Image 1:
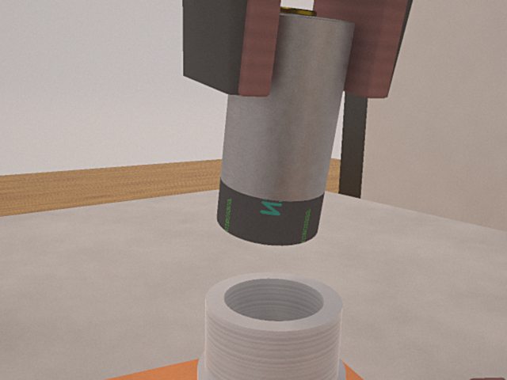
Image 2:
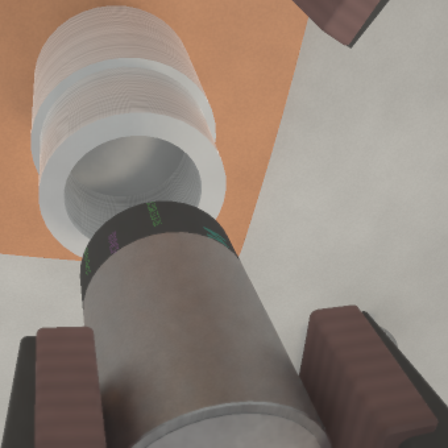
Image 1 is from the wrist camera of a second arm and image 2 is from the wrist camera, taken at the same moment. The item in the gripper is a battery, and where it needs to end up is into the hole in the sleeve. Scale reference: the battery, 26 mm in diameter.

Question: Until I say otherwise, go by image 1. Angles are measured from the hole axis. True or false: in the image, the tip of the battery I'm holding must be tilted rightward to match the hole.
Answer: True
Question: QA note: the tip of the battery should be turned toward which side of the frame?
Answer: Right
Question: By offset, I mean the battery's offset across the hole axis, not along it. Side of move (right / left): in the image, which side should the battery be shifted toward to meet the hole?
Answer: Right
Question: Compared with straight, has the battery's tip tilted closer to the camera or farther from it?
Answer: Farther from the camera.
